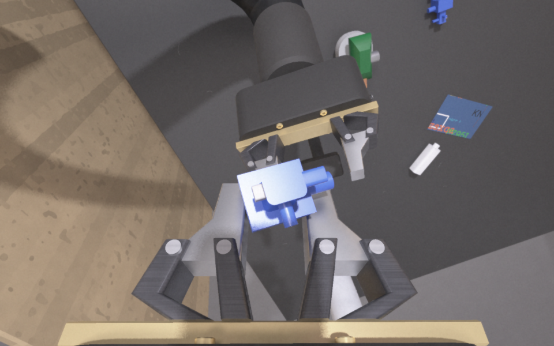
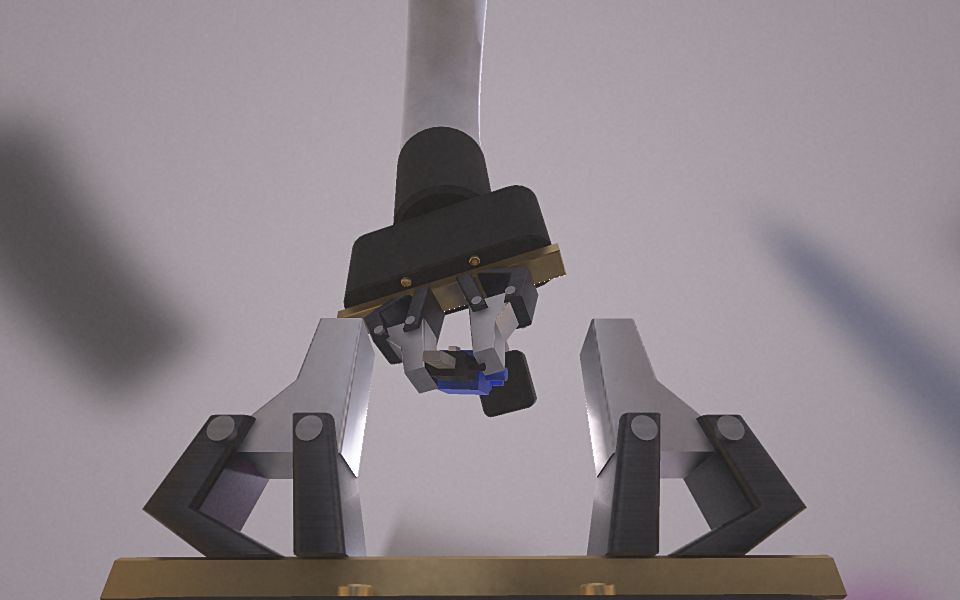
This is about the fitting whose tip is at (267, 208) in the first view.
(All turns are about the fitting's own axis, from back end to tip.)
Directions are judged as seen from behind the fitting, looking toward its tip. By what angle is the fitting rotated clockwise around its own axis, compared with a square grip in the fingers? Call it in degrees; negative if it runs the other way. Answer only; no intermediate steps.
-17.2

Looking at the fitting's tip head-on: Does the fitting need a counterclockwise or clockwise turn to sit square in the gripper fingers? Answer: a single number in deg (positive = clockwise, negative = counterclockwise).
-17.2
